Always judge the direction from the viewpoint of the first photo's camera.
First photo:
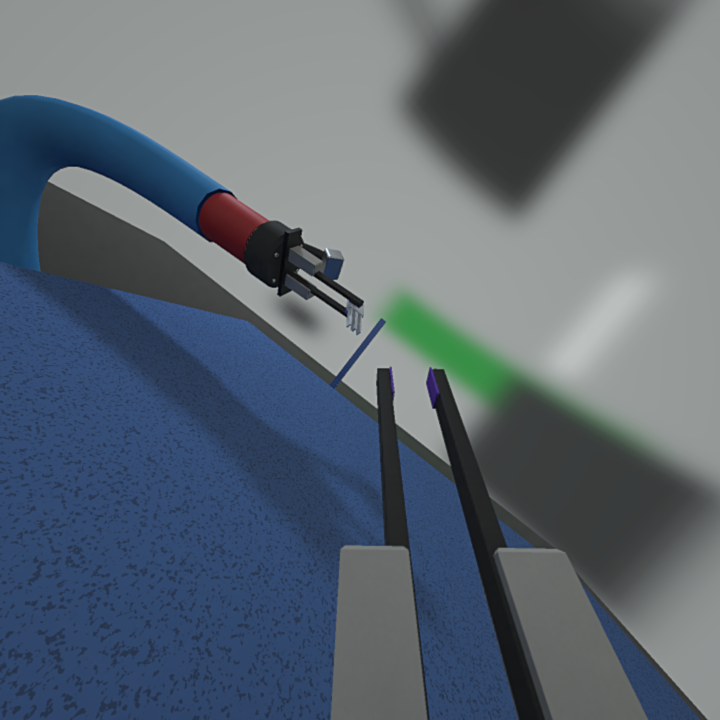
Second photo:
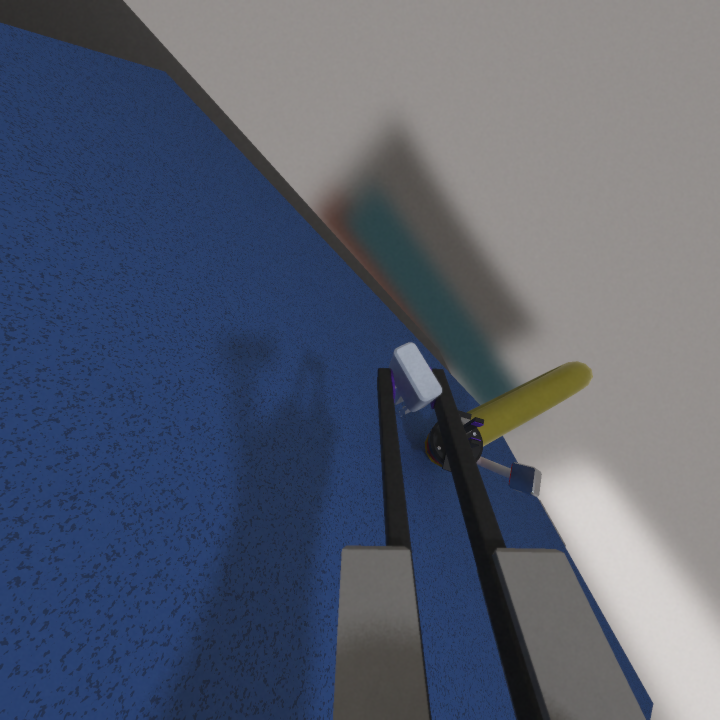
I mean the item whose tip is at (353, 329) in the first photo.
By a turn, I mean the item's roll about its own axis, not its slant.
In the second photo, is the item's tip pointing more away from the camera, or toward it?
Away
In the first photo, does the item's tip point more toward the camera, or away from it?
Toward
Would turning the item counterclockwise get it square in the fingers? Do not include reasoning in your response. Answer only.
Yes
